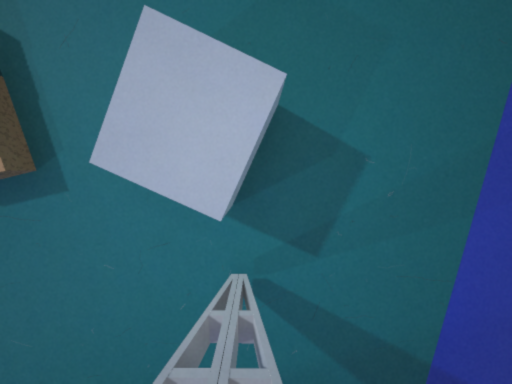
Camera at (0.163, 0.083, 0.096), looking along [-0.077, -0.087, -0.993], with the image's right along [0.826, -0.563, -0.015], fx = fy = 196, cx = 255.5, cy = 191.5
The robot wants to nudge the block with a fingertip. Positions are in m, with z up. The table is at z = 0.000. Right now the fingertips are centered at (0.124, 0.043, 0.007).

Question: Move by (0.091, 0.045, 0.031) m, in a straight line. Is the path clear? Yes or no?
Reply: Yes

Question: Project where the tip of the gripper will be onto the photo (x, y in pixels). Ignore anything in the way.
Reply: (407, 45)
